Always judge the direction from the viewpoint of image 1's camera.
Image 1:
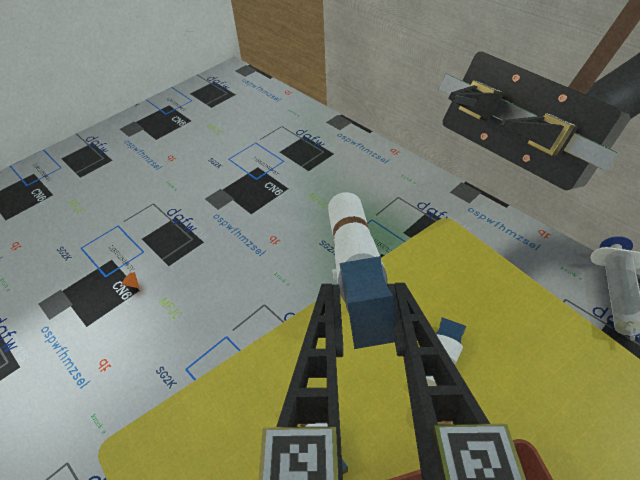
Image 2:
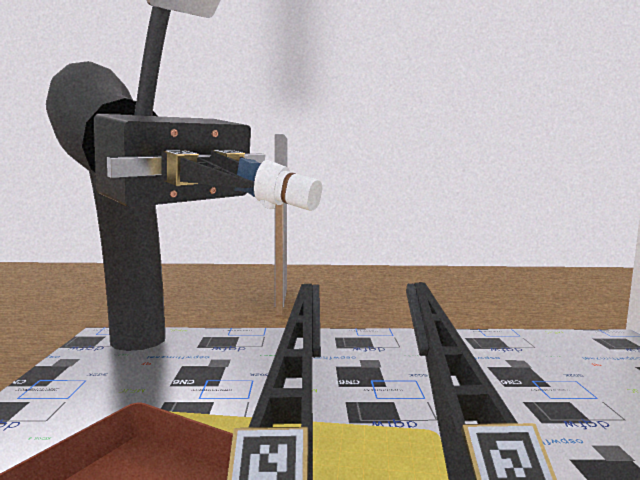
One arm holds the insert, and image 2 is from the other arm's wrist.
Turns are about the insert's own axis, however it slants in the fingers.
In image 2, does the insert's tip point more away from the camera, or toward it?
toward
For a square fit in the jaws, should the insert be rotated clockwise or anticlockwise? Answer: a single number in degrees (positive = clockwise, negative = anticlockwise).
+8
